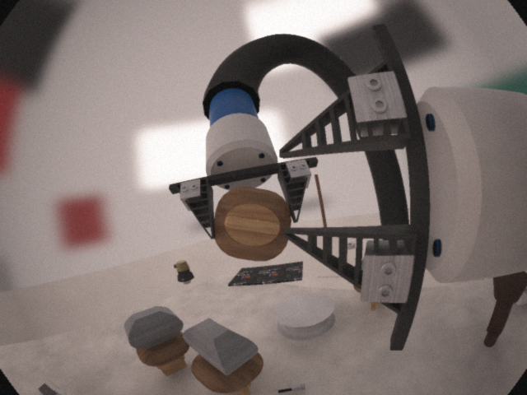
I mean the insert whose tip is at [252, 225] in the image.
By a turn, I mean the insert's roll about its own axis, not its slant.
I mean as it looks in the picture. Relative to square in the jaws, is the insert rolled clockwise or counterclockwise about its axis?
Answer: clockwise
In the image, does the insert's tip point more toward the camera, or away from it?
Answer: toward
